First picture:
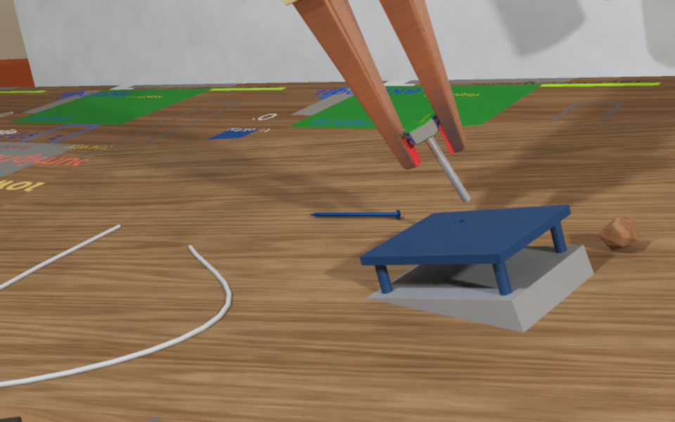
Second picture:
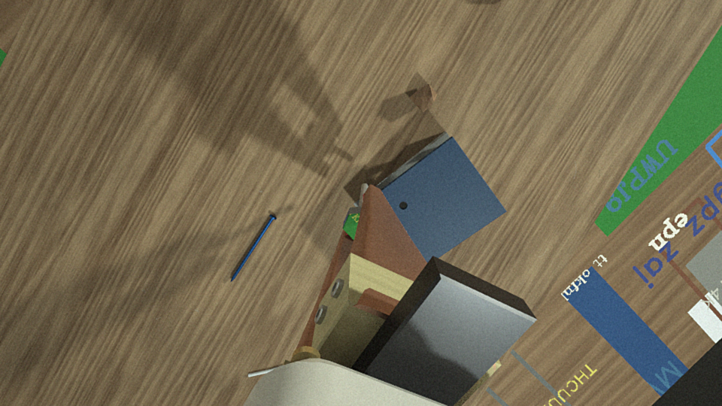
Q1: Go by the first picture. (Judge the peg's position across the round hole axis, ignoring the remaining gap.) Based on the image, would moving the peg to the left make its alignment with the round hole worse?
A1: No

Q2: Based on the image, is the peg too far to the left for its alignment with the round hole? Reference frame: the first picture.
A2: No

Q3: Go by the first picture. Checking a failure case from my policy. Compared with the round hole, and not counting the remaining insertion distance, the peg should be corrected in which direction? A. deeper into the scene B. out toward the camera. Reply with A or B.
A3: B

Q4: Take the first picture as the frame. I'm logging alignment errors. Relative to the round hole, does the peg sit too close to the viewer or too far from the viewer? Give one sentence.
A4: It sits too far from the viewer.

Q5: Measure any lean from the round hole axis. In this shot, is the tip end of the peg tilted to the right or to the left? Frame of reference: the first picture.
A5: It's tilted to the right.

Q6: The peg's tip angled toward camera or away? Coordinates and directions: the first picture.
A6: away

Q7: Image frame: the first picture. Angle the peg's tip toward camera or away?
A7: toward

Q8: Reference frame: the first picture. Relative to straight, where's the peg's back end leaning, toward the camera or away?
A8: It's leaning toward the camera.
